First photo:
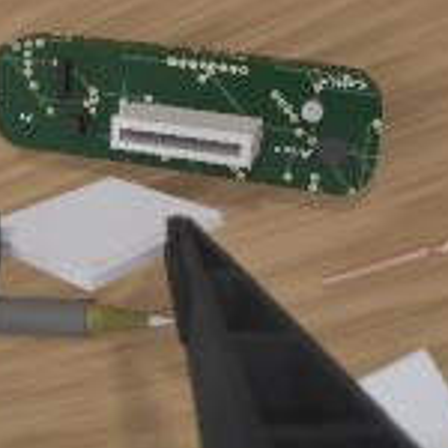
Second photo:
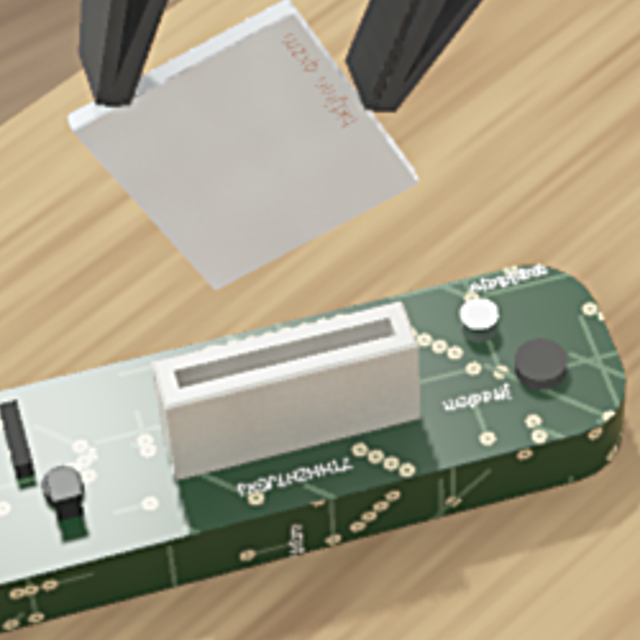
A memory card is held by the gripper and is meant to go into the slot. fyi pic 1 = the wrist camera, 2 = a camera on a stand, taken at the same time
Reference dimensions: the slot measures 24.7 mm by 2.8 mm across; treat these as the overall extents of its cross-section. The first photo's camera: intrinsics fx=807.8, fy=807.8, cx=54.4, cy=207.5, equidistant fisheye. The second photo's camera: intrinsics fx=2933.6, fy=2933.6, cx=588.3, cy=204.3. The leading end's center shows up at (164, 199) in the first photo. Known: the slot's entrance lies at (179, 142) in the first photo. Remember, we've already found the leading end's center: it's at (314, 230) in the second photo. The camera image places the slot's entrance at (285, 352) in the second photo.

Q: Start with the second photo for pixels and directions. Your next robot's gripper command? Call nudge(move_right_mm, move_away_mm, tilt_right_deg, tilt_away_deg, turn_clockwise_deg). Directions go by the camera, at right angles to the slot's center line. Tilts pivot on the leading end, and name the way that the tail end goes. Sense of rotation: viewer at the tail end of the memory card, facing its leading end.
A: nudge(-4.1, 2.3, 21, 6, 1)
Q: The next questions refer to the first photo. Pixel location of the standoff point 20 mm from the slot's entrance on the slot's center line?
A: (151, 173)
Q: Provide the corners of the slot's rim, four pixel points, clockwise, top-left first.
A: (120, 127), (241, 144), (240, 158), (119, 140)
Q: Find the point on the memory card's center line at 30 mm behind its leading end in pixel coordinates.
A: (38, 253)
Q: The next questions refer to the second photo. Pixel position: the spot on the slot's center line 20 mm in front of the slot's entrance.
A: (275, 236)
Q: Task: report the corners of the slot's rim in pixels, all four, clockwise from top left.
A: (172, 370), (389, 316), (396, 335), (178, 389)
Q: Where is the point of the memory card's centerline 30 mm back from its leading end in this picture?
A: (188, 75)
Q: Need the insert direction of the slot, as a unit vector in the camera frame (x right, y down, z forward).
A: [-0.03, 0.64, 0.76]
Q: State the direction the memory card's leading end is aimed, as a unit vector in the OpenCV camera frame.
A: [0.33, 0.50, 0.80]
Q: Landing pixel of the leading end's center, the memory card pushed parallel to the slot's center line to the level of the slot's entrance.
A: (324, 366)
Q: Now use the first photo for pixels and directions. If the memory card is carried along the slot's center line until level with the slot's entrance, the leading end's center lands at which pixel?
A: (195, 159)
